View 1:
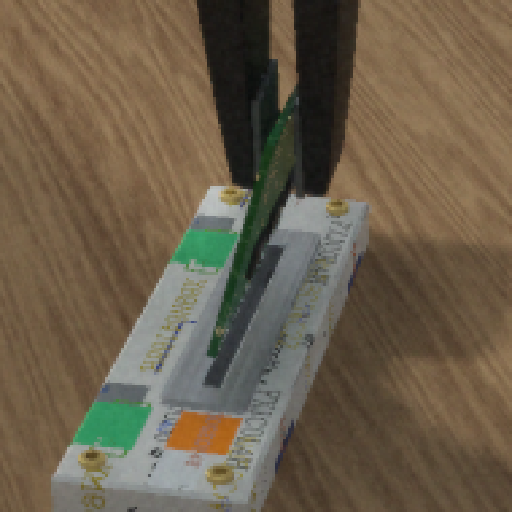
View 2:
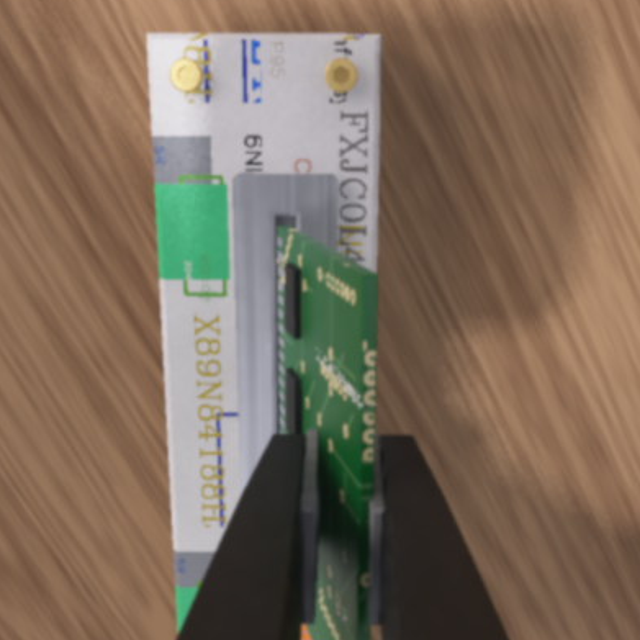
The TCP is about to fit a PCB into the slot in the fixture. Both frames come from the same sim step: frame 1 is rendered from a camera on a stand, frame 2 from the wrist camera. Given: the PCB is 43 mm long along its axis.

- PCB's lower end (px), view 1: [245, 285]
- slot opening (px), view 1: [245, 310]
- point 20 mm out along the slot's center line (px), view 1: [243, 210]
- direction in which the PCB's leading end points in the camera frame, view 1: [-0.30, 0.74, 0.60]
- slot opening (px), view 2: [286, 395]
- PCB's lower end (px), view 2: [284, 405]
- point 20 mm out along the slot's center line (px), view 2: [277, 439]
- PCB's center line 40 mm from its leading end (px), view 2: [358, 519]
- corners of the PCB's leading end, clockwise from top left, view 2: [277, 230], [288, 229], [291, 560], [281, 561]
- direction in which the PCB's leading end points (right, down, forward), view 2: [-0.24, -0.29, 0.93]
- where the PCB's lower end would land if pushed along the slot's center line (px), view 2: [286, 395]
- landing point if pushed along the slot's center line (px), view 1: [245, 310]

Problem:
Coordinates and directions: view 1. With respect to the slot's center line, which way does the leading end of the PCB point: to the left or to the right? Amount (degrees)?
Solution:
left, 14°

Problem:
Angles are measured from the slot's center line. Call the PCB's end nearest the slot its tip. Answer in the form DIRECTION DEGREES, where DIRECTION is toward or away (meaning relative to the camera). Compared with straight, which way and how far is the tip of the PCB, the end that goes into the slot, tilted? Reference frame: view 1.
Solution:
away 4

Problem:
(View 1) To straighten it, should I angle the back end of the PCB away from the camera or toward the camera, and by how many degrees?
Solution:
Away from the camera, 4 degrees

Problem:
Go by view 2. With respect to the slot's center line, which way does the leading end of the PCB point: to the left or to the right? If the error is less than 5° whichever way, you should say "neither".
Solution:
left

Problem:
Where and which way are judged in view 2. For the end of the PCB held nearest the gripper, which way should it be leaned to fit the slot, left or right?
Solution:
left
